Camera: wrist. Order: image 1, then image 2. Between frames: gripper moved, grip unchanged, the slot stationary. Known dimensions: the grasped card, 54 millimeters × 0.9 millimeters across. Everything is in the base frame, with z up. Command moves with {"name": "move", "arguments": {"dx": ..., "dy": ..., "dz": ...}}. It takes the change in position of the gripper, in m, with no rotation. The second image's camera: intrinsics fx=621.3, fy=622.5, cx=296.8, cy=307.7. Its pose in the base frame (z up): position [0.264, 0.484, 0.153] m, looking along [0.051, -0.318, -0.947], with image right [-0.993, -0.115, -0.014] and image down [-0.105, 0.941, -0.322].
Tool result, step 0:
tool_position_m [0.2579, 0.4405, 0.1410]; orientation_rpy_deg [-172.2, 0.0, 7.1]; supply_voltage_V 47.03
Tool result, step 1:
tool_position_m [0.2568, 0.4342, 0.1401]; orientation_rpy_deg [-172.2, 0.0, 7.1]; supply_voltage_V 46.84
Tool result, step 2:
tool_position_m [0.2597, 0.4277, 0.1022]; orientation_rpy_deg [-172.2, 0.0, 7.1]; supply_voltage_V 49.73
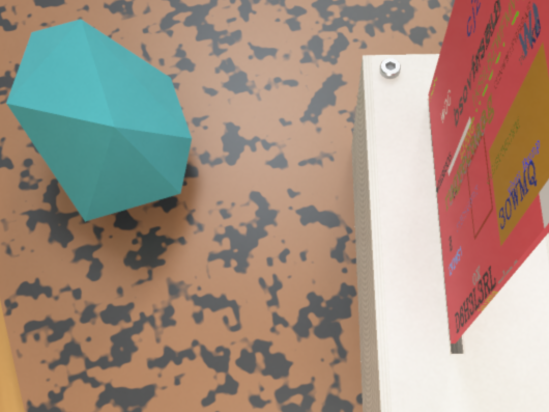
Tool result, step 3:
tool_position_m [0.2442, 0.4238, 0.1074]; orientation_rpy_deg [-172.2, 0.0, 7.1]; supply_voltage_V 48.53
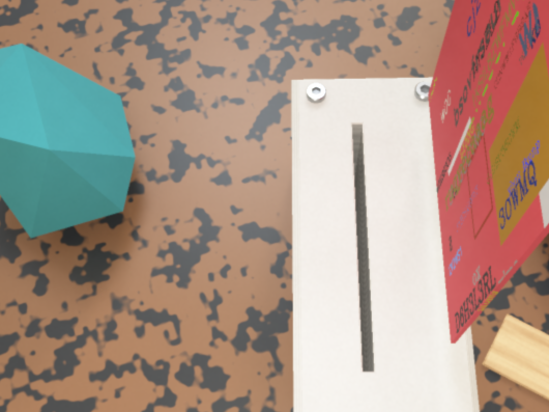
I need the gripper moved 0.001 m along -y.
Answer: {"name": "move", "arguments": {"dx": 0.0000, "dy": -0.0010, "dz": 0.0000}}
